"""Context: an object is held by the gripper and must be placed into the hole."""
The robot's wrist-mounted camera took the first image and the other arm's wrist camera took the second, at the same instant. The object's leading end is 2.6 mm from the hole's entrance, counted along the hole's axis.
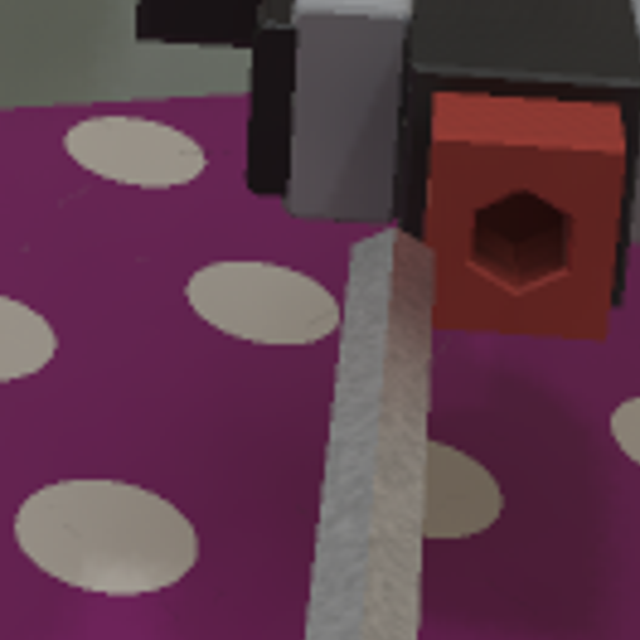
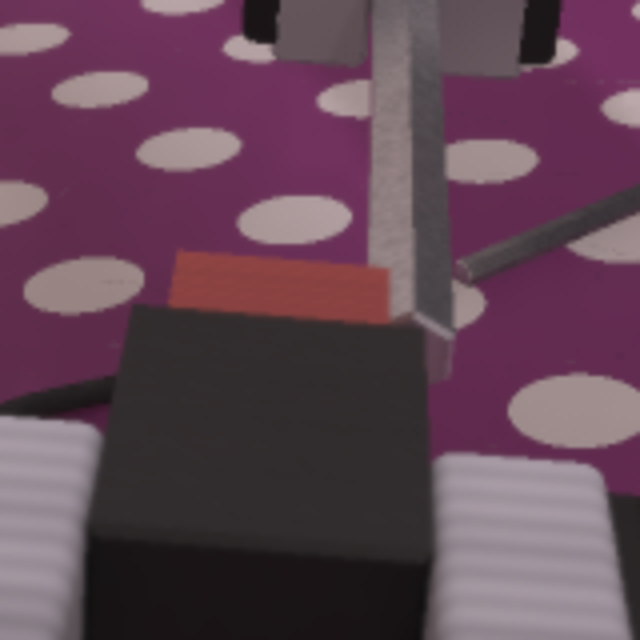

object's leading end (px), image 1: (392, 267)
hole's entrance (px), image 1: (520, 241)
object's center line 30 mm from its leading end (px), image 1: (368, 559)
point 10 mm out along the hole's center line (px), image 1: (524, 321)
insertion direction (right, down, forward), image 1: [0.06, -0.34, 0.94]
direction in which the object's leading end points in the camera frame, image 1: [0.07, -0.34, 0.94]
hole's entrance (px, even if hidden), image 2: (275, 357)
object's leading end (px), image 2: (409, 355)
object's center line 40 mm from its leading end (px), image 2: (405, 41)
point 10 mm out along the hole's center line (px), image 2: (283, 257)
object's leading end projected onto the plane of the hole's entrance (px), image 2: (410, 384)
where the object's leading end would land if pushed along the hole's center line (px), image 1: (393, 247)
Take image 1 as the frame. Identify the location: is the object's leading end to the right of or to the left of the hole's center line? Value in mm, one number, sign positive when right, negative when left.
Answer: -7
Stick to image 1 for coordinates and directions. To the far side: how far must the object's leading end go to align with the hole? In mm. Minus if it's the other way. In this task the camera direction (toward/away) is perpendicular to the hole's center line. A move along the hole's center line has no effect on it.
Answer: 0
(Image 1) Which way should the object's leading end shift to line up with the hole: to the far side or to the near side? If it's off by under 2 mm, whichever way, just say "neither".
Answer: neither
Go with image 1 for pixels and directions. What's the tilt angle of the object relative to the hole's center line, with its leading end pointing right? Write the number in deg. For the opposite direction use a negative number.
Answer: 0
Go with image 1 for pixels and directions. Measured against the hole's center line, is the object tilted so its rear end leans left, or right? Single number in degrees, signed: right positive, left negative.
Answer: 0
